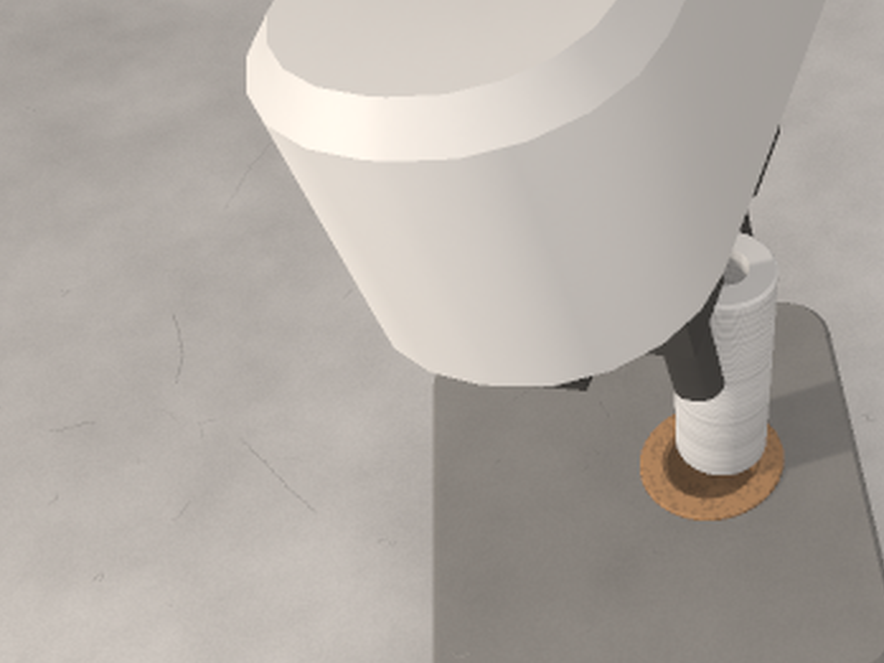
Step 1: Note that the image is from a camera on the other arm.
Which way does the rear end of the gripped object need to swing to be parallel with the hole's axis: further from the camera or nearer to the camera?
further

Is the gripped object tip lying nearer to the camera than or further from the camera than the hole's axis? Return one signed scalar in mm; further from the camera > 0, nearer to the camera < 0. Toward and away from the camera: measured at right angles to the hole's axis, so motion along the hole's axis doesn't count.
2.3

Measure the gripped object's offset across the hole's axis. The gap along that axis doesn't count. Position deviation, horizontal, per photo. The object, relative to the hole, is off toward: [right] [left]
Right

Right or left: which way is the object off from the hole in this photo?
It's off to the right.

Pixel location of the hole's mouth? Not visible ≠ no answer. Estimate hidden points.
(711, 458)

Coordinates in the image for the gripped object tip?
(721, 438)

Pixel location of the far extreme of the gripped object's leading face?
(715, 403)

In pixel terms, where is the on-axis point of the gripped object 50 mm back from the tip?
(724, 275)

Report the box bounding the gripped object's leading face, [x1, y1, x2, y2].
[676, 403, 766, 475]

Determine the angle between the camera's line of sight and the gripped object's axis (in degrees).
37°

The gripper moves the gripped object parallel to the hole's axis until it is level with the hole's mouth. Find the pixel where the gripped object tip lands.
(722, 448)
